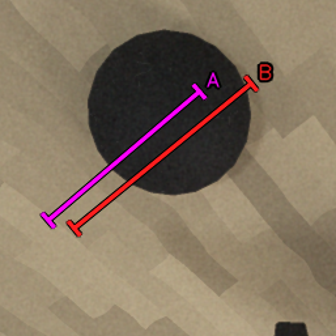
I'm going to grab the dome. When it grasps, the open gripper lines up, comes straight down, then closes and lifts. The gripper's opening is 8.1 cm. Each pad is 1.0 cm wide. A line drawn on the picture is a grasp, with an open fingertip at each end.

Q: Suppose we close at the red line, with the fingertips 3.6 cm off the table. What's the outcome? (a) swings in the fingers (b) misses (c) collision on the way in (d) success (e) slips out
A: b
